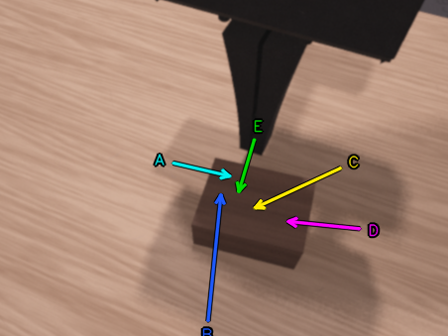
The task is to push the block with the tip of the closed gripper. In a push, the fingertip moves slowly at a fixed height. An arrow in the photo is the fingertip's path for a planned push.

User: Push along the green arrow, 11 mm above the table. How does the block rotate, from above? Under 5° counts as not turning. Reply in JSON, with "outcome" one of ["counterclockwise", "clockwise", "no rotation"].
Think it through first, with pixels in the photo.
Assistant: The push goes from (254, 139) to (238, 191).
In the photo, it goes mostly down.
The center of mass is at (253, 212).
The push's line passes left of the center of mass.
Pushing down, left of the center of mass, turns it counterclockwise.
Answer: {"outcome": "counterclockwise"}
